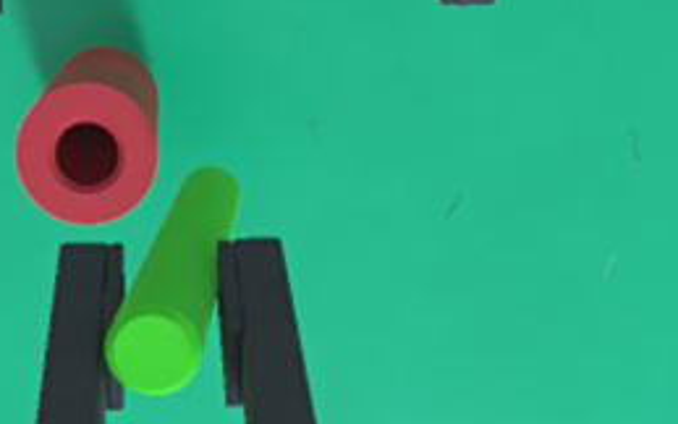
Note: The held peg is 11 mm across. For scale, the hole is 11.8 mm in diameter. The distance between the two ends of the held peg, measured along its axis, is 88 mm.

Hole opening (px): (86, 155)
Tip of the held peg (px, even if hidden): (210, 195)
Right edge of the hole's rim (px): (119, 155)
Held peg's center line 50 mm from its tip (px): (184, 267)
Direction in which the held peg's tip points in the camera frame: [0.13, -0.28, 0.95]
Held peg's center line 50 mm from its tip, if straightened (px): (223, 266)
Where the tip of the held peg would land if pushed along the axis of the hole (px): (210, 192)
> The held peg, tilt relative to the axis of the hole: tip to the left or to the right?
Right
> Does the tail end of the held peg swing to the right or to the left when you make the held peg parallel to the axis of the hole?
Right
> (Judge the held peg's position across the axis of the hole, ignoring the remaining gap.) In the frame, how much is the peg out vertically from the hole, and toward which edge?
7 mm, toward the bottom edge
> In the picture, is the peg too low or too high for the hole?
It's too low in the picture.
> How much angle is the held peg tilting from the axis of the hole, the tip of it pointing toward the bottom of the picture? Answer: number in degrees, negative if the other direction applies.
0
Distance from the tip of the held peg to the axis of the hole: 23 mm
